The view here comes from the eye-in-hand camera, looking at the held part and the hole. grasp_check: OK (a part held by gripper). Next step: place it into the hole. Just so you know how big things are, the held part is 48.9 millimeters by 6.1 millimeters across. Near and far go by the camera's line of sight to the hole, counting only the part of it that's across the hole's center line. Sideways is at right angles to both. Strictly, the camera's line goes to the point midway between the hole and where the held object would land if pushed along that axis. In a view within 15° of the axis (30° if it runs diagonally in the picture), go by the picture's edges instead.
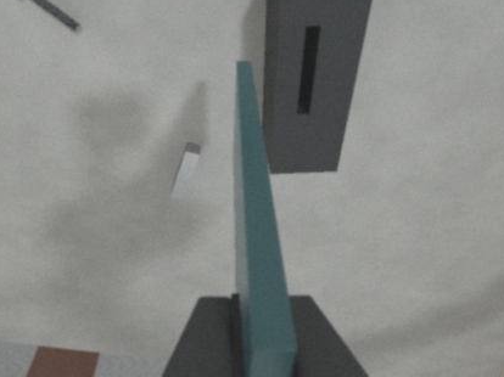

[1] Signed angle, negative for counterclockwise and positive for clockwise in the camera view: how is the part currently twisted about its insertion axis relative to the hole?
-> 3°

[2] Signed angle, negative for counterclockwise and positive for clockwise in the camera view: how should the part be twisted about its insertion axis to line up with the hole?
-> -3°

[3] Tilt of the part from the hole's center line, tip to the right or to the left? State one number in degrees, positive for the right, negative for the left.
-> 1

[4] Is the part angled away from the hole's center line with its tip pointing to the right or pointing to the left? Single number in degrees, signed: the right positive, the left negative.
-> 1

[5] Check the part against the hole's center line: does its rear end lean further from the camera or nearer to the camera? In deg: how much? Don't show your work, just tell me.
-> 2° nearer

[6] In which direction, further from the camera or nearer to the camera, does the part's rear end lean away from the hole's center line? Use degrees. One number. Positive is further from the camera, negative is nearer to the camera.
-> -2

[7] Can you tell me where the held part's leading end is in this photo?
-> (241, 110)

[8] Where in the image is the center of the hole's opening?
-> (307, 74)

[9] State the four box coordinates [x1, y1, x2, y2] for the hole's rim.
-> [296, 26, 320, 115]

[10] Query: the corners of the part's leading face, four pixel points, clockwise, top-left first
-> (236, 60), (251, 60), (245, 153), (233, 152)

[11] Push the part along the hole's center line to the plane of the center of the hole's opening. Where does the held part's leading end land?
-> (238, 88)
